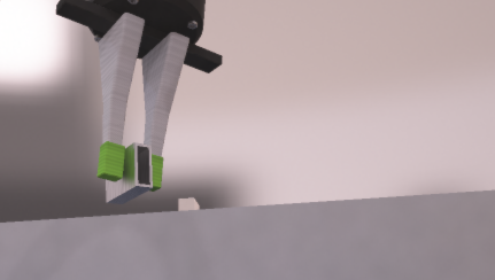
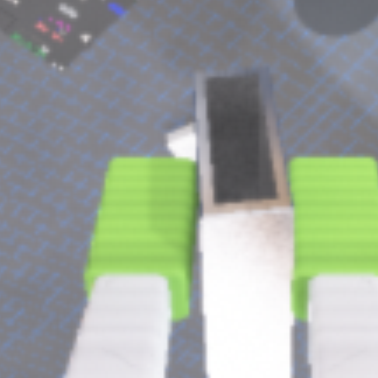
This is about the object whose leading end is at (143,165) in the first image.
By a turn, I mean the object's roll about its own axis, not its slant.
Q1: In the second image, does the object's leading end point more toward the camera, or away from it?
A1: Toward
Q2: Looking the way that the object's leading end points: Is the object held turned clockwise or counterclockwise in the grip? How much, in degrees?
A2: Clockwise, 7°
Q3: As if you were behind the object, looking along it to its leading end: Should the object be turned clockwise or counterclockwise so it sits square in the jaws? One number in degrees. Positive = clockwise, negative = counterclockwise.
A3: -7
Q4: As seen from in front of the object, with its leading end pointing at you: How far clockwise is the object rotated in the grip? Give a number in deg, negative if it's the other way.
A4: -7
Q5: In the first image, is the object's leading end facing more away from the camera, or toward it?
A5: Toward
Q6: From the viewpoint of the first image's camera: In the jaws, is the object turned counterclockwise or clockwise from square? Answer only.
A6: Counterclockwise
